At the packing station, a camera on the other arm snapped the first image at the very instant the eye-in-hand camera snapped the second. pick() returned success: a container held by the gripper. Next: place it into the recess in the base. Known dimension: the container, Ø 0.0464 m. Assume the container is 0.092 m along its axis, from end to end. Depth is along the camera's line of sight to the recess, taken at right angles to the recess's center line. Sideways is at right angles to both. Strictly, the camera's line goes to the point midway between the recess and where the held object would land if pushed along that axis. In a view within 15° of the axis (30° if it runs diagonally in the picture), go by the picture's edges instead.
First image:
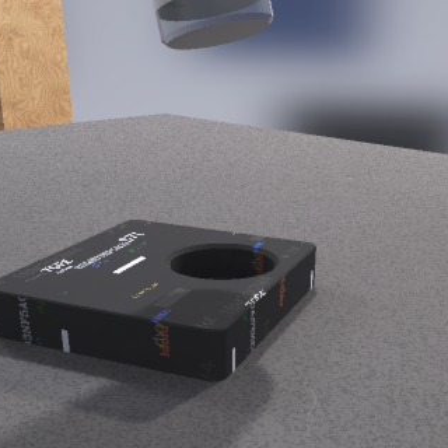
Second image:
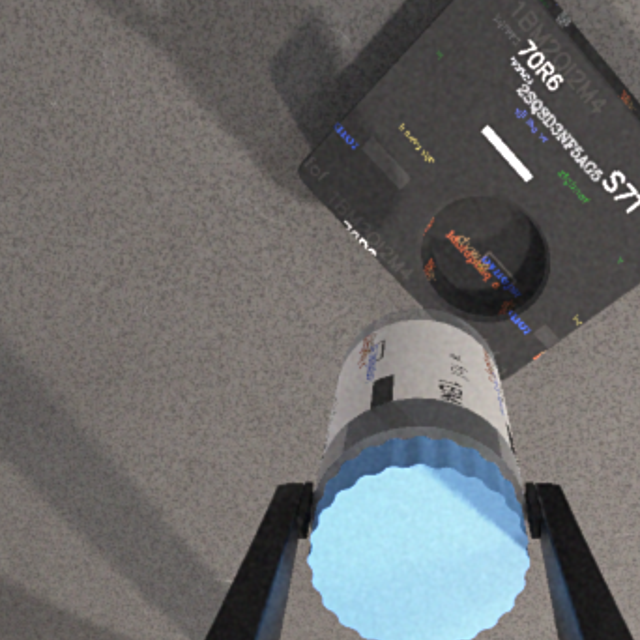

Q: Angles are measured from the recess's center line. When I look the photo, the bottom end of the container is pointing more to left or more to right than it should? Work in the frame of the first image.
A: right

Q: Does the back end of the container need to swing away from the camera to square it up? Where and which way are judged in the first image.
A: No
